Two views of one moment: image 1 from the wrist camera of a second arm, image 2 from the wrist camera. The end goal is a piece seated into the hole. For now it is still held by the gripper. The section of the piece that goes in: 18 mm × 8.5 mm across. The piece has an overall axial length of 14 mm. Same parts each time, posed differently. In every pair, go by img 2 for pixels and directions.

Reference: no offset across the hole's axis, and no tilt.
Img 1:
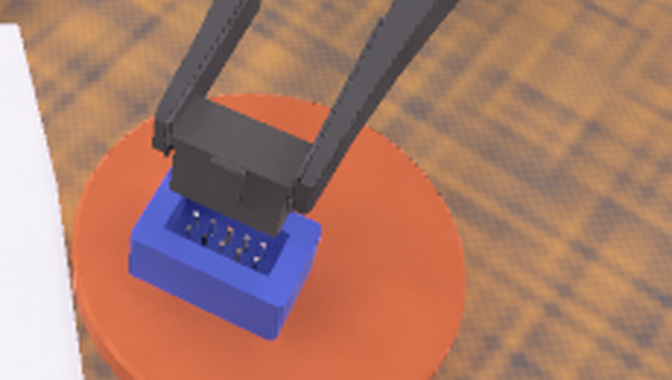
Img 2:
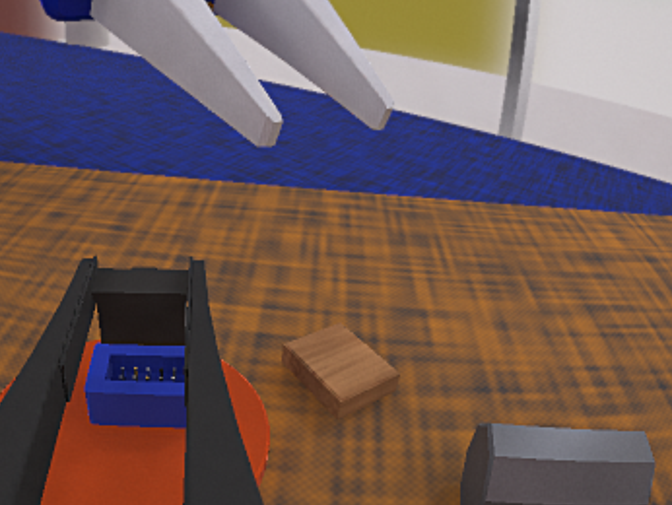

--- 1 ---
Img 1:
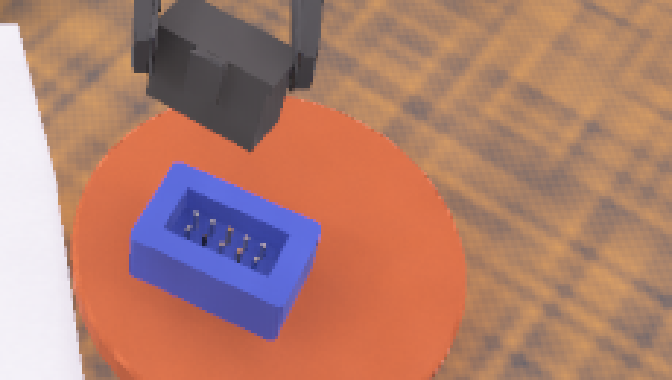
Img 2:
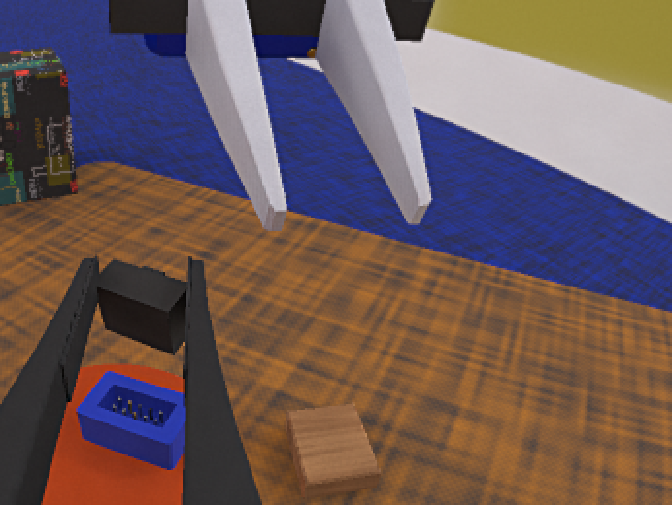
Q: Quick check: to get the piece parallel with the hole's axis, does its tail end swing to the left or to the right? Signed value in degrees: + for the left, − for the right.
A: -5

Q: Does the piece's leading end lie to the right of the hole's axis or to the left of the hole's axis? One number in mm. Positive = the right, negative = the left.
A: 4.6

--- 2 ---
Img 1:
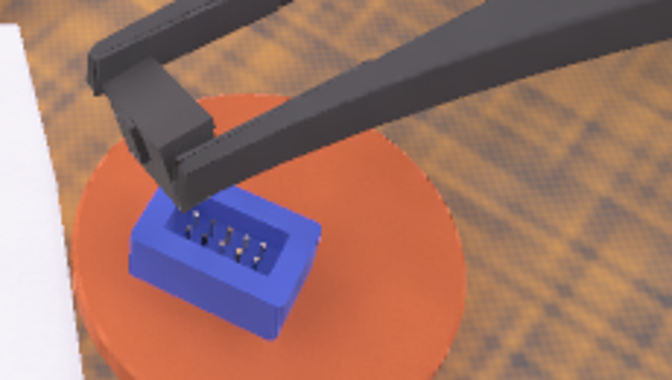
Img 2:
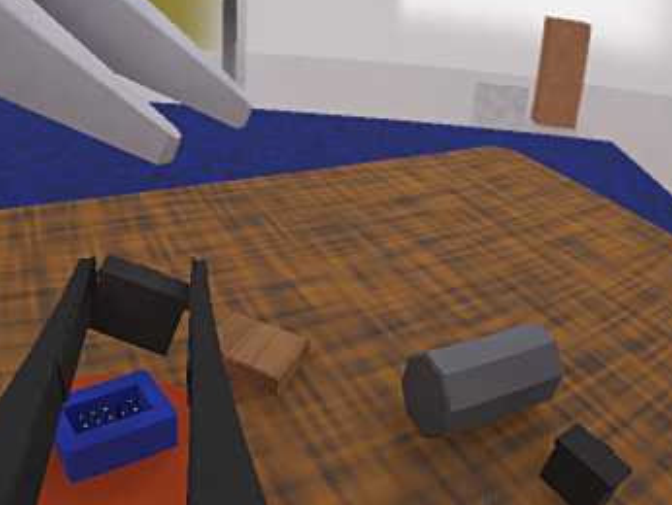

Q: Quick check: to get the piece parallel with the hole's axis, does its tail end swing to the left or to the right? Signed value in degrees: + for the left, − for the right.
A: 21

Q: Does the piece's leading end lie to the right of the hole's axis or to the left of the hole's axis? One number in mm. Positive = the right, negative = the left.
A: 6.3

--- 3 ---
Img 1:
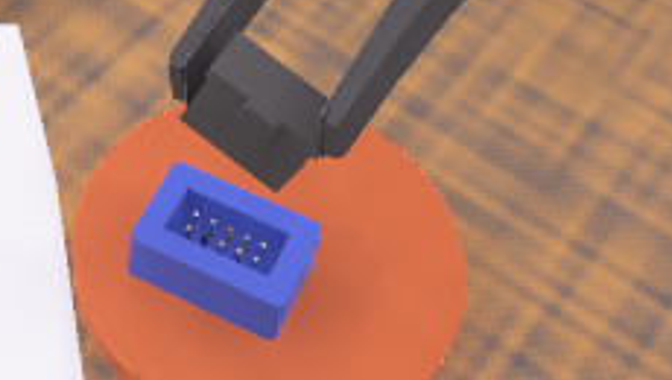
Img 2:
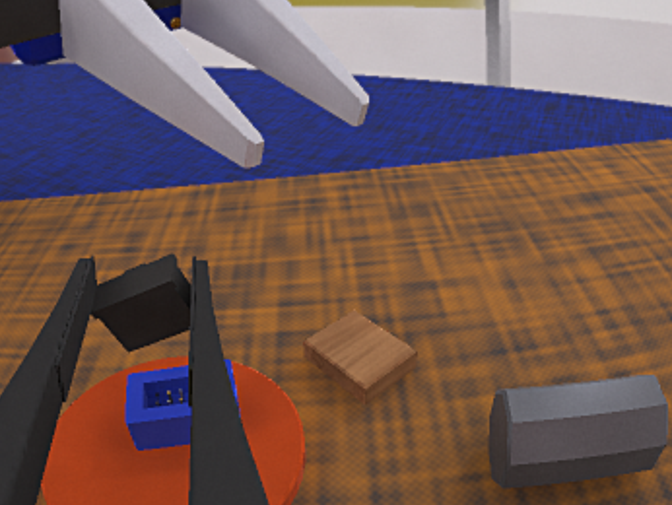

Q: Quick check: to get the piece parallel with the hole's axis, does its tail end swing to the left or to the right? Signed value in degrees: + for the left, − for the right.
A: -19

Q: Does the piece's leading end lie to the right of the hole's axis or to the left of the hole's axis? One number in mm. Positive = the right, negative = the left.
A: 0.7

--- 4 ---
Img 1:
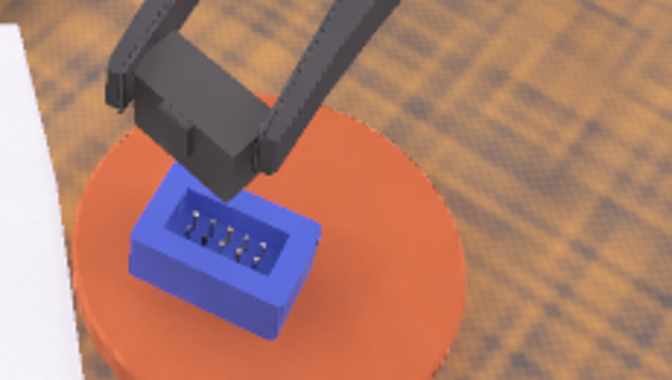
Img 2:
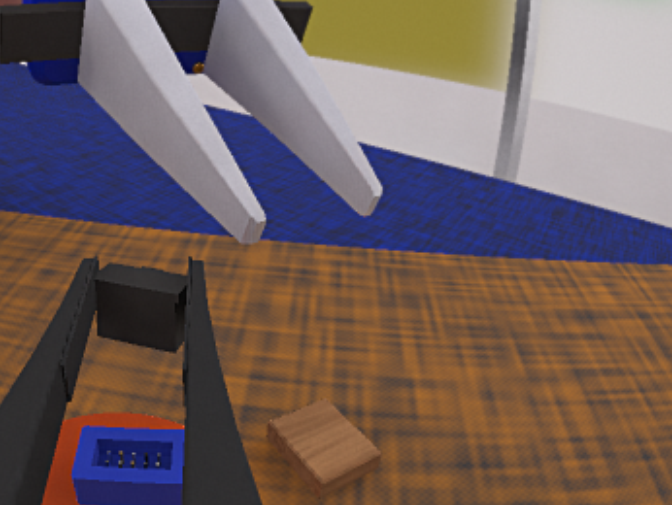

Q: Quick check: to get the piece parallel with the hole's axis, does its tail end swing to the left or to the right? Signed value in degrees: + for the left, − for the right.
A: 1

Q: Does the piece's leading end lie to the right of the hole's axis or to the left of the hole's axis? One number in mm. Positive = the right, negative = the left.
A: 4.8
